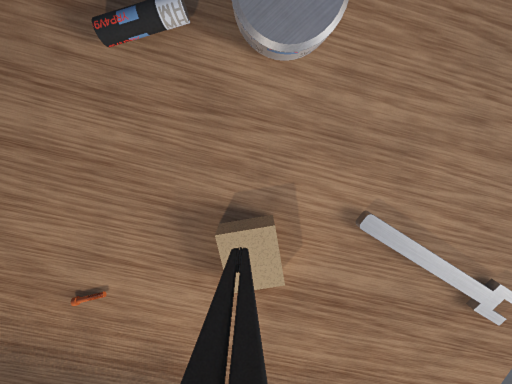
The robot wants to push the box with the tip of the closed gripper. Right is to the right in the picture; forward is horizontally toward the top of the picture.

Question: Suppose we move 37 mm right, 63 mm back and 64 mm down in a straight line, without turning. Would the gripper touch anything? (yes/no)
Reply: no
